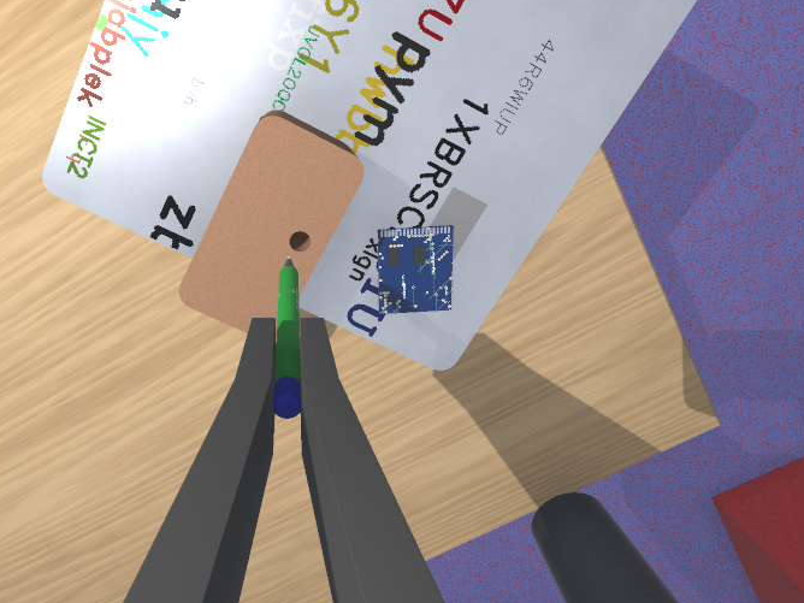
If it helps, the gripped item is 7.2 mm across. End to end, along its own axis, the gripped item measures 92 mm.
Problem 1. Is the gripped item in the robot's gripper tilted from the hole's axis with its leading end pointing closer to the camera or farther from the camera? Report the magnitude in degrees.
Closer, 5°

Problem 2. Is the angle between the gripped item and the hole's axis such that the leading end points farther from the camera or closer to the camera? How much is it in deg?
Closer, 5°

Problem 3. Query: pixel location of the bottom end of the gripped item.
(289, 256)

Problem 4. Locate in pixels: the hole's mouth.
(300, 241)

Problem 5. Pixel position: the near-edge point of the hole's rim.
(300, 231)

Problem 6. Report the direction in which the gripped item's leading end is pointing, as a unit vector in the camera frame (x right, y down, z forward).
[-0.01, -0.37, 0.93]

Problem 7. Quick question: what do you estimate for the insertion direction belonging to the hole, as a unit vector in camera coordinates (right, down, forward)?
[-0.01, -0.29, 0.96]

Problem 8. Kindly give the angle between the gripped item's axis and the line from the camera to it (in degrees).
24°

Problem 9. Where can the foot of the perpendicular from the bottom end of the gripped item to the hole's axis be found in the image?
(300, 256)

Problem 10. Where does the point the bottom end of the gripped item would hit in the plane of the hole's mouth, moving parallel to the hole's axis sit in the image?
(289, 242)

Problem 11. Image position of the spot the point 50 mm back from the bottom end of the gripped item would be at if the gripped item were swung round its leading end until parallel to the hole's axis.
(287, 308)
